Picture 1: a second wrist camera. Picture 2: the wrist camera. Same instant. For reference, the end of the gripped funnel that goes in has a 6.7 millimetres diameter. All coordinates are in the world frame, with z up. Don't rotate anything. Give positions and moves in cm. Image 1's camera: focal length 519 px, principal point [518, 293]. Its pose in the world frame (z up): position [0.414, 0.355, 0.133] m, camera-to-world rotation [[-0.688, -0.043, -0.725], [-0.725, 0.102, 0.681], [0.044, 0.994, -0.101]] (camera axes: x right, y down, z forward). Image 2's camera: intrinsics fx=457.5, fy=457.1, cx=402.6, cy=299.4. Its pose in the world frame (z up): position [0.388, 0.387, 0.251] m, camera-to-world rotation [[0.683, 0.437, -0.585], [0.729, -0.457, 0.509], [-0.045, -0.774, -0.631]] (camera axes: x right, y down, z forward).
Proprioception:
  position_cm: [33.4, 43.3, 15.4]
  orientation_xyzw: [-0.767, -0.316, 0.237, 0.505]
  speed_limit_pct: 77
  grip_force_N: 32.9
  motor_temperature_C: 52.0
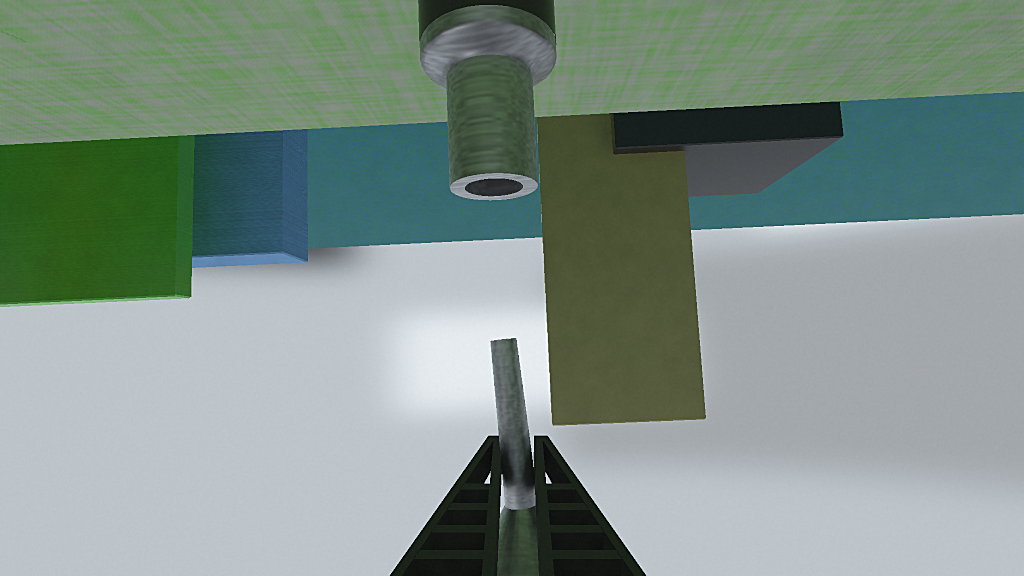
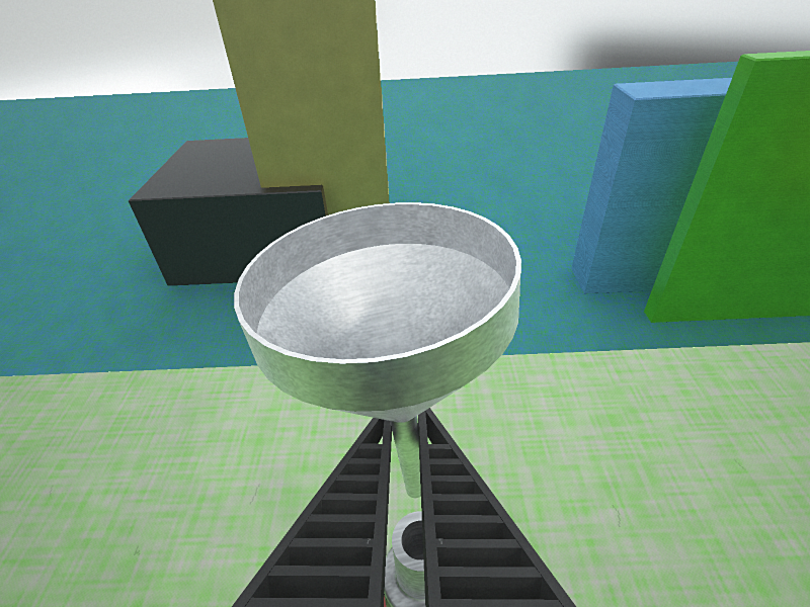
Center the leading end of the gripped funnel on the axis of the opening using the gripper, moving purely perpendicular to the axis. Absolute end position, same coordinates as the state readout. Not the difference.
[33.4, 43.3, 15.4]
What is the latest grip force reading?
32.9 N
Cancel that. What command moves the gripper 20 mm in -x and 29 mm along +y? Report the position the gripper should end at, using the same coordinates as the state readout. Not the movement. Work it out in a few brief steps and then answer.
Now at [33.4, 43.3, 15.4]
Move by [-2.0, 2.9, 0.0]
x: 33.4 - 2.0 = 31.4
y: 43.3 + 2.9 = 46.2
z: 15.4 + 0.0 = 15.4
Answer: [31.4, 46.2, 15.4]
